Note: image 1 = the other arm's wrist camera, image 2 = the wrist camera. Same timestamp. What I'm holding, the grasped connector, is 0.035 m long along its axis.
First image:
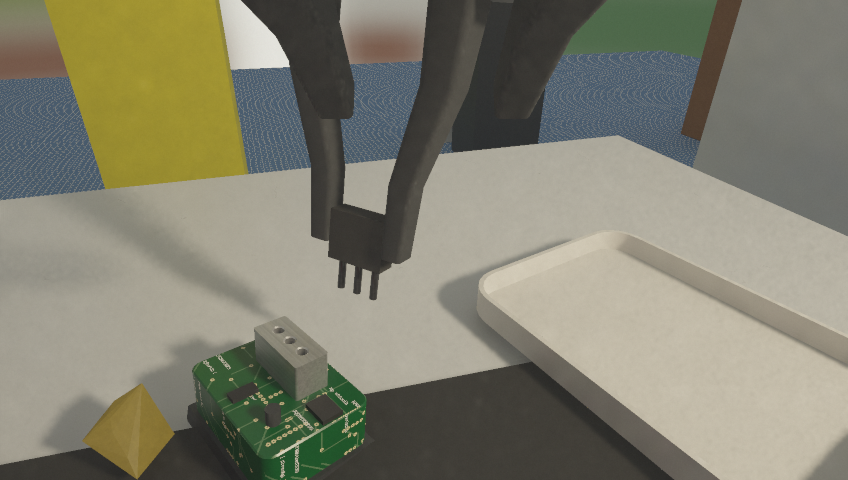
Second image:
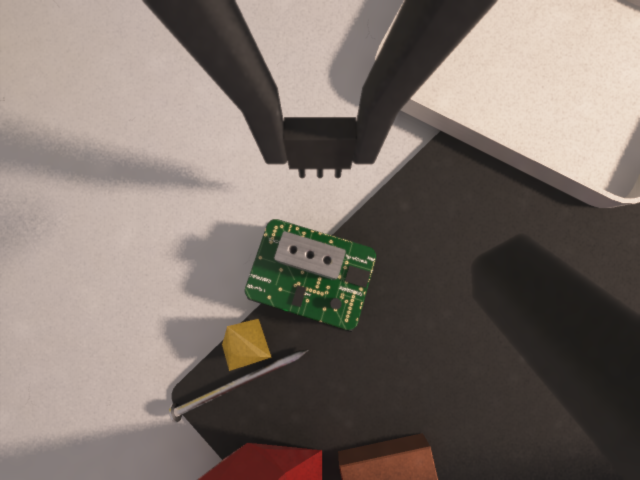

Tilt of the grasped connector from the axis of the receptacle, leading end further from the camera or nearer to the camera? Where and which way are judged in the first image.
Nearer
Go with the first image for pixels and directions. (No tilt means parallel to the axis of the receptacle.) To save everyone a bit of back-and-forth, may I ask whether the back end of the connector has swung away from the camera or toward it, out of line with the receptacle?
Away
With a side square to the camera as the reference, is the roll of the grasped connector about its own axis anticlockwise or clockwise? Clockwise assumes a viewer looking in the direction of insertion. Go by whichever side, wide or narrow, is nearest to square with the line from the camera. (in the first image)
Clockwise
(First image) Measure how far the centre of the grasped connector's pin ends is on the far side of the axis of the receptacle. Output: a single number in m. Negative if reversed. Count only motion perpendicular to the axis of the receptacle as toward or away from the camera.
0.0253
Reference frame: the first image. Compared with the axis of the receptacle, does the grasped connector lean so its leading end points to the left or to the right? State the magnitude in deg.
Left, 3°
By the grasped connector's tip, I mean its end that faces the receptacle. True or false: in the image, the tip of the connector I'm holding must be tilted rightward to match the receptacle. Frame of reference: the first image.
True
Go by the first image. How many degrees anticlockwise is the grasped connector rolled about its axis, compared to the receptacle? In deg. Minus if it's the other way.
17
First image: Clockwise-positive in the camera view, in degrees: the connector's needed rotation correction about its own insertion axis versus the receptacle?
17°
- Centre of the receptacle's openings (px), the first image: (289, 340)
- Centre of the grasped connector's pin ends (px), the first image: (356, 292)
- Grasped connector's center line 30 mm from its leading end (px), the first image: (362, 224)
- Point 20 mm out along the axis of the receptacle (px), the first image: (288, 292)
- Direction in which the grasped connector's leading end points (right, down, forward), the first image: [-0.12, 0.93, 0.33]
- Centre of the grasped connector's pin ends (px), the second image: (319, 175)
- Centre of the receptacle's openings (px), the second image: (310, 254)
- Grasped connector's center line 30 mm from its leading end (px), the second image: (319, 136)
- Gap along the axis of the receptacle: 0.0043 m
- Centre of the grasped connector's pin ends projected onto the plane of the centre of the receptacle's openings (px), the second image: (319, 178)
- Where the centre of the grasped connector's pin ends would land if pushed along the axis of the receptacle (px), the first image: (356, 301)
